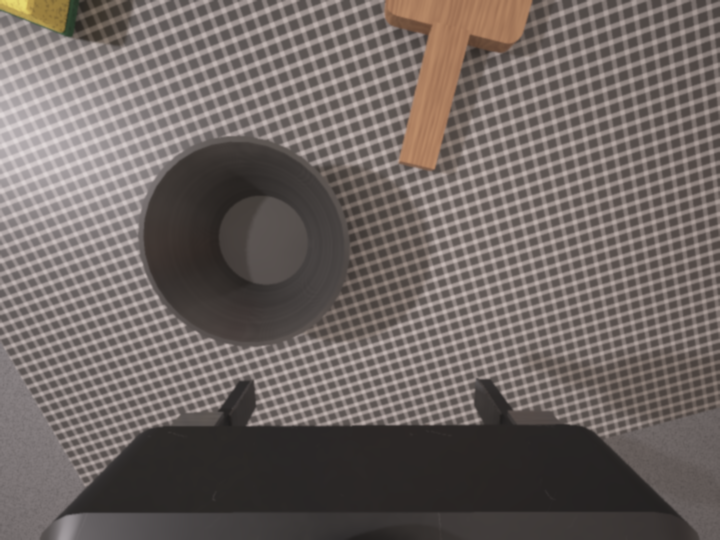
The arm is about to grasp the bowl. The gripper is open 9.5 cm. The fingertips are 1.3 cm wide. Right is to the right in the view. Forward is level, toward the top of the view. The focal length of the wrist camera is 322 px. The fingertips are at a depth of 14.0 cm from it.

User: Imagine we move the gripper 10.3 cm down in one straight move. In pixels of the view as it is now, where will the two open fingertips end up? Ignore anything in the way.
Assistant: [300, 314] and [427, 313]

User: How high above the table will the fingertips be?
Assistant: 3.1 cm

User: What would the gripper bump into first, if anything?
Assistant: The bowl

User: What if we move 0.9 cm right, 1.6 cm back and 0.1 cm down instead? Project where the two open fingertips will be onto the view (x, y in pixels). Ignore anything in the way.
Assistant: [278, 425] and [491, 424]

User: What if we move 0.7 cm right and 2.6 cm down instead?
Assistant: [286, 364] and [471, 362]

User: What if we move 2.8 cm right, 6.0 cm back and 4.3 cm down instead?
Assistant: [330, 442] and [488, 441]

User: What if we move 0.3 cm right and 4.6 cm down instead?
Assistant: [286, 347] and [451, 345]
